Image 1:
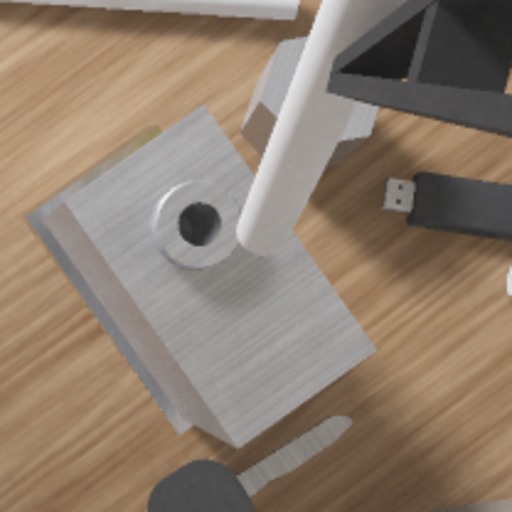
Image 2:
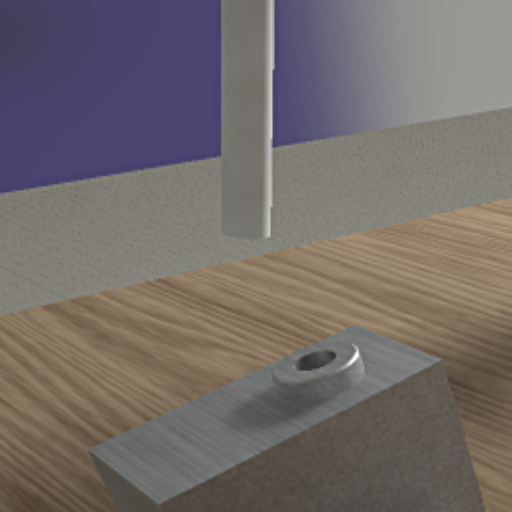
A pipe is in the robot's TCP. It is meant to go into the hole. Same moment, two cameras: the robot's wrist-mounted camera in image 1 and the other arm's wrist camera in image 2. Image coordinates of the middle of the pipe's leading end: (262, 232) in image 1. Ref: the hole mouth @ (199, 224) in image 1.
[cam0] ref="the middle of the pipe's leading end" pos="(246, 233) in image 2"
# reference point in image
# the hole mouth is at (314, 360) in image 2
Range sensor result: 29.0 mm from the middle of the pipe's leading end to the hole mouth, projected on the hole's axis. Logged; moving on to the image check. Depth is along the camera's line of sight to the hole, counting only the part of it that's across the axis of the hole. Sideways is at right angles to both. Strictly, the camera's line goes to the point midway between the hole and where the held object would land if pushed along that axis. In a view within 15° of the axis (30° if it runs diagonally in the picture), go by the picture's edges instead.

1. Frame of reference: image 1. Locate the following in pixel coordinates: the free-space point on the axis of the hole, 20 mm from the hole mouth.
(226, 216)
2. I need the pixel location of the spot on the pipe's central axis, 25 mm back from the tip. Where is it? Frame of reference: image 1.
(290, 168)
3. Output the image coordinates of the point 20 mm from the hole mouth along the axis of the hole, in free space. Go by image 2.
(282, 267)
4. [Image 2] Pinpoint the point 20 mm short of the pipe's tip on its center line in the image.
(246, 121)
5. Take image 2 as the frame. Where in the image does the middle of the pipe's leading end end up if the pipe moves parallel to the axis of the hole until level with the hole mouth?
(296, 372)
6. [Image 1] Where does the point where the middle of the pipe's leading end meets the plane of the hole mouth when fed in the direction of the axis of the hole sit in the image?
(218, 240)
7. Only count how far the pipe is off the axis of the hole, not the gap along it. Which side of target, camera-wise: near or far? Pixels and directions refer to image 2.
Near.
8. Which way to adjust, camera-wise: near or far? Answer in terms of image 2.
Far.
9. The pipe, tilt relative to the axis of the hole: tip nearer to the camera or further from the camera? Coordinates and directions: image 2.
Nearer
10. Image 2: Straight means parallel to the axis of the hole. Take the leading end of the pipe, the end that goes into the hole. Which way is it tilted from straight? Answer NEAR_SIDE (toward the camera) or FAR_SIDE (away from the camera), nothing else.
NEAR_SIDE
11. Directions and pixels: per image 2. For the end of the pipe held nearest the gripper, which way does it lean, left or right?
right
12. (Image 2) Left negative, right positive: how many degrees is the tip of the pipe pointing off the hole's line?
-20°
